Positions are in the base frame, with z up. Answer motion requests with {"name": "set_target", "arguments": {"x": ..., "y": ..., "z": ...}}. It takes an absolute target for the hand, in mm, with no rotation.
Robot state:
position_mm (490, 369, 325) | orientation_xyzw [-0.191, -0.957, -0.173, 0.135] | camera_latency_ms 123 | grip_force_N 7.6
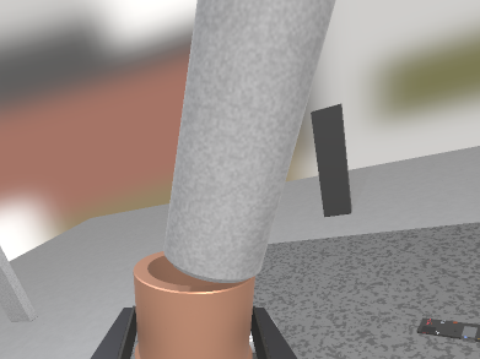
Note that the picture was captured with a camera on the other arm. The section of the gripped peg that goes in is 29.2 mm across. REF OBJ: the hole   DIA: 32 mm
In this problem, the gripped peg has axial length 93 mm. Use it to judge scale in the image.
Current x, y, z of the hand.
(490, 369, 325)
